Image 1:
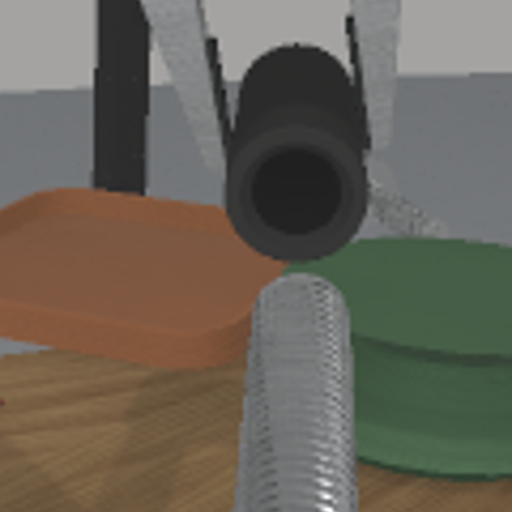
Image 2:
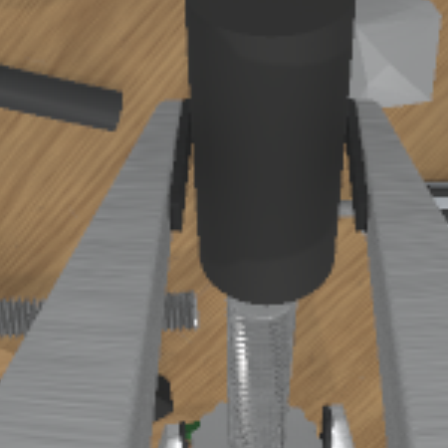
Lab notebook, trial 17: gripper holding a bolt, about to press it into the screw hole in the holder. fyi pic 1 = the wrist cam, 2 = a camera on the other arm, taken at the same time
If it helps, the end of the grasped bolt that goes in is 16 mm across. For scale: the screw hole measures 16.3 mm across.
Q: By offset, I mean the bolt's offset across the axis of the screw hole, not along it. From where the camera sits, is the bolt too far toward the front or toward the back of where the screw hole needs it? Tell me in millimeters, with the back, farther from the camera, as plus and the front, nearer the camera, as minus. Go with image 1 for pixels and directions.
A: +11 mm
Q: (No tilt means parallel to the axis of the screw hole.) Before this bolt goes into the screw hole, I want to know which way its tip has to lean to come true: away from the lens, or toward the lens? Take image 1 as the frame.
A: Away from the lens
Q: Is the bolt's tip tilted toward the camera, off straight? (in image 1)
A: Yes.
